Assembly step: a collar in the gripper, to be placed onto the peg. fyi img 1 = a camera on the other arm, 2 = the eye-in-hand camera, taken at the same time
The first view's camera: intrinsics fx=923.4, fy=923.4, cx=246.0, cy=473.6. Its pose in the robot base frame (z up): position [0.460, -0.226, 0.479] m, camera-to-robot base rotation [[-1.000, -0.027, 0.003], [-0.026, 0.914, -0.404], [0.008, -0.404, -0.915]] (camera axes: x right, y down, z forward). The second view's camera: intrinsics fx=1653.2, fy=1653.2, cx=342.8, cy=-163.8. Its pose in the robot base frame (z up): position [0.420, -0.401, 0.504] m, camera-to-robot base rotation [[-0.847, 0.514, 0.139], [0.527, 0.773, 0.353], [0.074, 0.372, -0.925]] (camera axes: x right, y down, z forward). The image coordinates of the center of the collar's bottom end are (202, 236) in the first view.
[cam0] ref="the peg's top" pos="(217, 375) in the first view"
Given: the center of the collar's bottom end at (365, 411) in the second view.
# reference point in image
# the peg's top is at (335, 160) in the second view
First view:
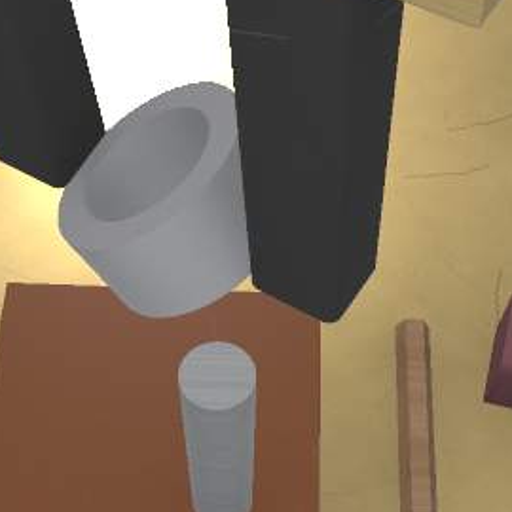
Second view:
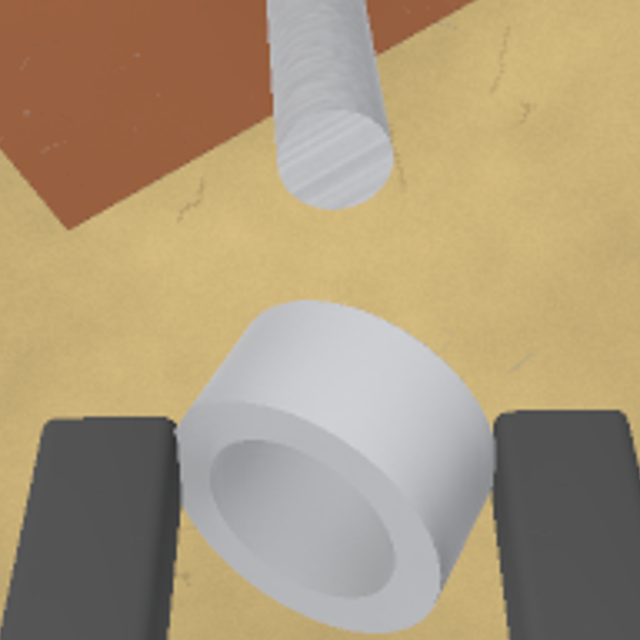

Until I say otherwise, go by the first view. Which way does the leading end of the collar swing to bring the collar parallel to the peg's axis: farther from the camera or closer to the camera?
Farther
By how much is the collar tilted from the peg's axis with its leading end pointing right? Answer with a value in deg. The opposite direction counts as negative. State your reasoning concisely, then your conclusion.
Leading end at (202, 236)
10 mm back along its center line: (159, 182)
If it were straight, that would be at (199, 184)
The difference has a component of 40.2 px left
At about 8.13 px/mm, that's 40.2 / 8.13 = 4.9 mm
Its tail end leans asin(4.9 / 10) = 29° that way, so its leading end points right
Final answer: +29
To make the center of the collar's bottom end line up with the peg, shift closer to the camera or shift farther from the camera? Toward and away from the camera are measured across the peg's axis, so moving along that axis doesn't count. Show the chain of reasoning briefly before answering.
The first view: leading end at (202, 236), peg at (217, 375)
The second view: leading end at (365, 411), peg at (335, 160)
Let g be the gap along the axis, d the offset away from the first view's camera, and s the offset to the right in the first view
s ≈ -1.2 mm
In the first view it looks 18.2 mm out along the axis: 0.5 g + 0.87 d + 0.01 s = 18.2
In the second view it looks 23.4 mm out along the axis: 0.55 g - 0.72 d - 0.43 s = 23.4
Solving: g = 39.4 mm, d = -1.7 mm
Final answer: Farther
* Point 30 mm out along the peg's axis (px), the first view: (212, 269)
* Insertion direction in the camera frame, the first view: [-0.01, 0.40, 0.91]
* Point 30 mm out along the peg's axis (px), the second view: (356, 328)
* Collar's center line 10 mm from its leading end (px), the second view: (316, 492)
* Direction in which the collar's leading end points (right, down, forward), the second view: [0.45, -0.46, 0.77]
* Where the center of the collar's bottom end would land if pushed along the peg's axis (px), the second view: (336, 175)
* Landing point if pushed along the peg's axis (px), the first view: (210, 384)
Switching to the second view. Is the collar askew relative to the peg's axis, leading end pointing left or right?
Right
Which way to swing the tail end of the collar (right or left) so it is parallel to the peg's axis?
Right
